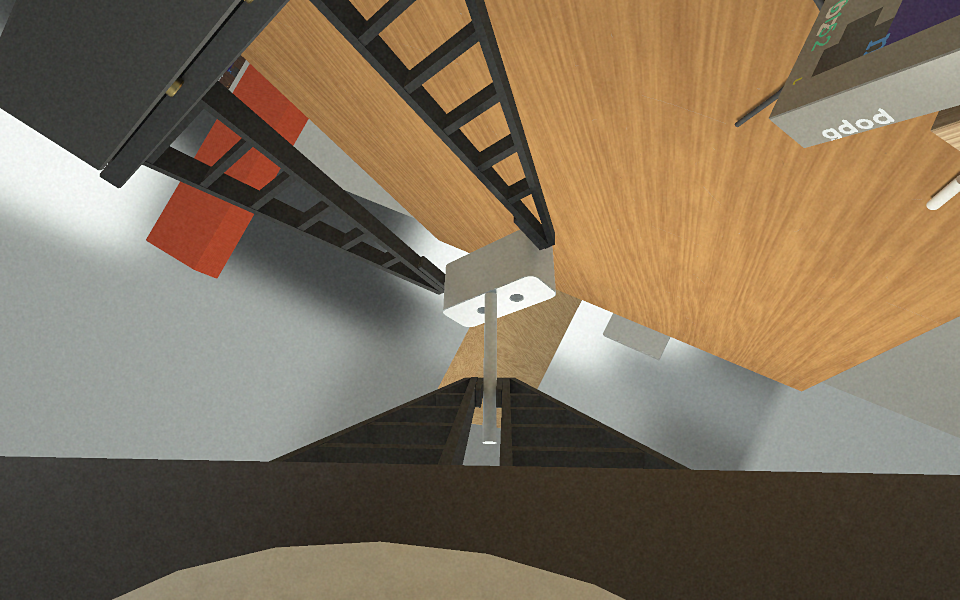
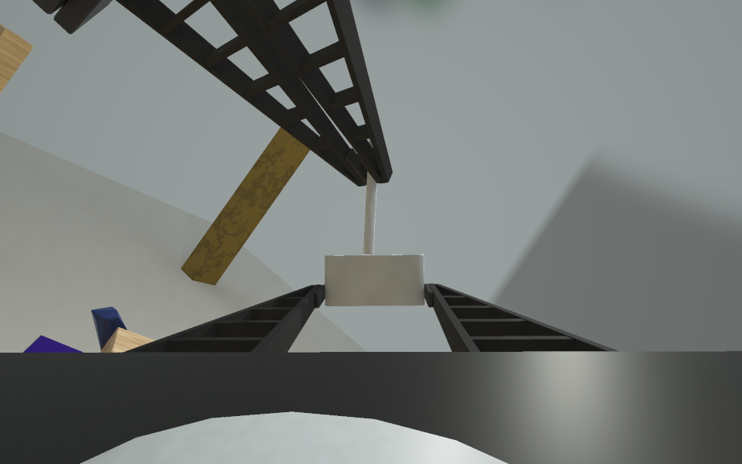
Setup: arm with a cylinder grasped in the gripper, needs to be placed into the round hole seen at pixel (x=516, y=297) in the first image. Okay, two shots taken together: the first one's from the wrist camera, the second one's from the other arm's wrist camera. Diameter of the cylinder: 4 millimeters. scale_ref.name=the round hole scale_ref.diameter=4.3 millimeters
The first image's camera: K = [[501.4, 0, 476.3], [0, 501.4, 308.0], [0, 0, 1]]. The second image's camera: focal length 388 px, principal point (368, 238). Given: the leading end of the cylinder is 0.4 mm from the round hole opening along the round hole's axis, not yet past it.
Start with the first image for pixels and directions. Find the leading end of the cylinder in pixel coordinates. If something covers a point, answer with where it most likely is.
(490, 295)

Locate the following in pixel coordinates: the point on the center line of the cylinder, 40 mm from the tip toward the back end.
(489, 419)

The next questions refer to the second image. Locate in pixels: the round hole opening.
(356, 255)

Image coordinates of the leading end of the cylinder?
(368, 253)

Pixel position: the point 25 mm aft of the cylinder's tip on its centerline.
(371, 189)

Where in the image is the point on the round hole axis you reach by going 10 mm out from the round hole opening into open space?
(355, 230)

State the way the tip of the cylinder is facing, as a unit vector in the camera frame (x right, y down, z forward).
[-0.05, 0.99, -0.11]

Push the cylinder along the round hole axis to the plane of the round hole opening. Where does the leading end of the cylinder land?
(368, 255)

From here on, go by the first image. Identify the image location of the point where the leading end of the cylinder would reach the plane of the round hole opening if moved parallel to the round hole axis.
(490, 293)

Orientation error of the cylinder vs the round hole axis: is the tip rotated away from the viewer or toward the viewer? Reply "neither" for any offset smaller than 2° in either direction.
toward

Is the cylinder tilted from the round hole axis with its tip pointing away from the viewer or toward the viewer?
toward

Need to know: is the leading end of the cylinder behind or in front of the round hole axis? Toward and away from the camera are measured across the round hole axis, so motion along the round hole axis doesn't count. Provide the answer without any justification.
in front
